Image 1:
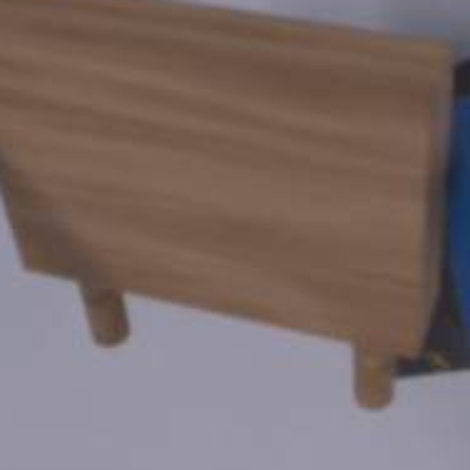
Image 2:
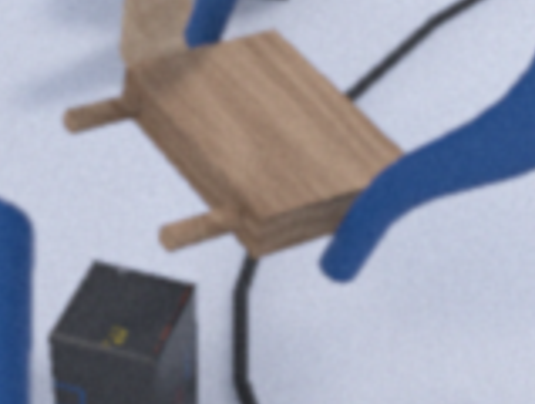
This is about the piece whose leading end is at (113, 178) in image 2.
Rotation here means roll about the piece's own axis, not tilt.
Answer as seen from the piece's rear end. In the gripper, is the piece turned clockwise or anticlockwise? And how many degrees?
Clockwise, 16.4 degrees
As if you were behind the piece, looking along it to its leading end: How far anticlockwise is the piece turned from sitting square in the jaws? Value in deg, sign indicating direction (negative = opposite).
-16.4
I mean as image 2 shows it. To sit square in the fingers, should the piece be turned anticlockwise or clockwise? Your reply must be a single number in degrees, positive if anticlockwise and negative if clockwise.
-16.4
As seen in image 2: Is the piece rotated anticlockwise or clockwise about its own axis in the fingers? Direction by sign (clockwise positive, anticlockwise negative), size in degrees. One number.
-16.4
